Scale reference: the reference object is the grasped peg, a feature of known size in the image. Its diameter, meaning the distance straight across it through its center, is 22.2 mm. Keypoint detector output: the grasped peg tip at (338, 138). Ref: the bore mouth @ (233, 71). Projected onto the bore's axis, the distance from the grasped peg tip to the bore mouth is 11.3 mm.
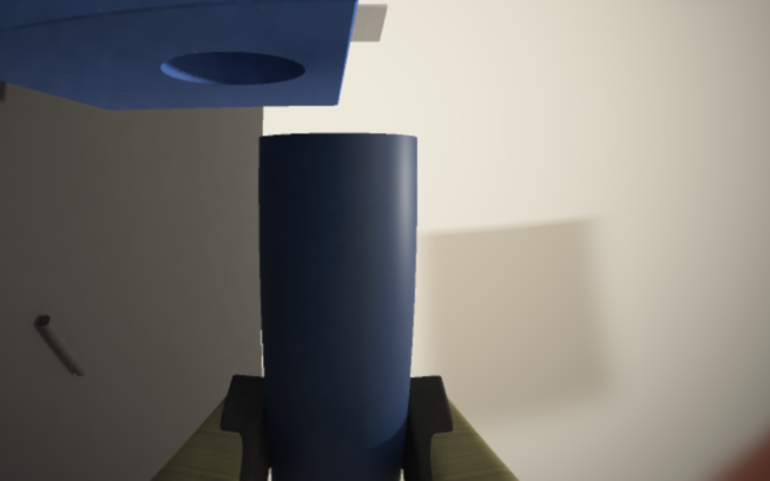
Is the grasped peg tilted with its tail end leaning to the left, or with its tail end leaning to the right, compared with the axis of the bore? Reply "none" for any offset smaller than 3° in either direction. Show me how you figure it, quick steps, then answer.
Tip at (338, 138)
50 mm back along its center line: (336, 441)
If it were straight, that would be at (340, 441)
The difference has a component of 4.1 px to the left
At about 6.09 px/mm, that's 4.1 / 6.09 = 0.7 mm
Its tail end leans asin(0.7 / 50) = 1° that way, so its tip points to the right
Final answer: none
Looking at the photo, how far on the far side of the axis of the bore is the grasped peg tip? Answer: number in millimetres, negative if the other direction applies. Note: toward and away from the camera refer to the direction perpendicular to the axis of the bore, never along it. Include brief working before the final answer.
Tip at (338, 138), bore at (233, 71)
Gap along the axis ≈ 11.3 mm
Pushed straight in, it lands at (336, 60)
Its miss has a component of 11.4 px nearer to the camera
Scale that way ≈ 1.56 px/mm
Offset = 11.4 / 1.56 = 7.3 mm
Final answer: -7.3
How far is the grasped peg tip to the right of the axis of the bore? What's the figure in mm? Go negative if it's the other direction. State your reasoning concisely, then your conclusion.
Tip at (338, 138), bore at (233, 71)
Gap along the axis ≈ 11.3 mm
Pushed straight in, it lands at (336, 60)
Its miss has a component of 103.8 px to the right
Scale that way ≈ 6.59 px/mm
Offset = 103.8 / 6.59 = 15.8 mm
Final answer: 15.8
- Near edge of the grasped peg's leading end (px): (351, 132)
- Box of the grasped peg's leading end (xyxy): [259, 132, 416, 142]
